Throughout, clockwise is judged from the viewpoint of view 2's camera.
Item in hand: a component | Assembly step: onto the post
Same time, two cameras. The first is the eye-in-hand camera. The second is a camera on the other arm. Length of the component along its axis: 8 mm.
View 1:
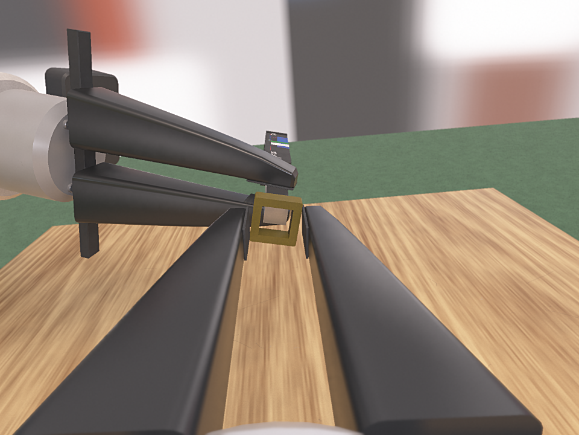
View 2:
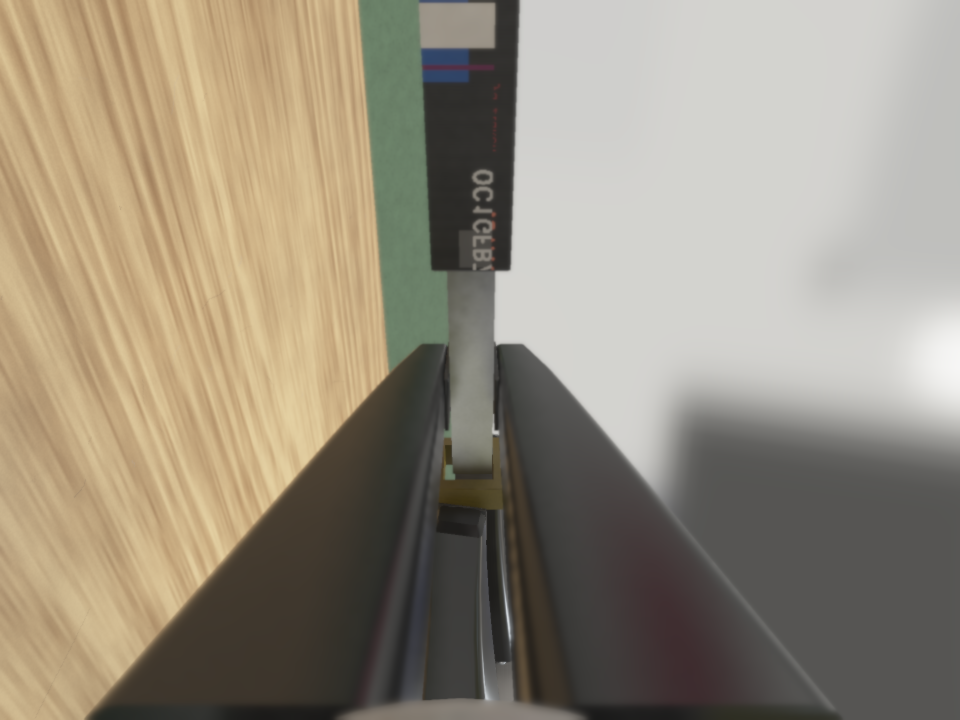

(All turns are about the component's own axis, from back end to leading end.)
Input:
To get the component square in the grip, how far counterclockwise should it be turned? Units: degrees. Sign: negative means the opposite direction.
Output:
-9.5
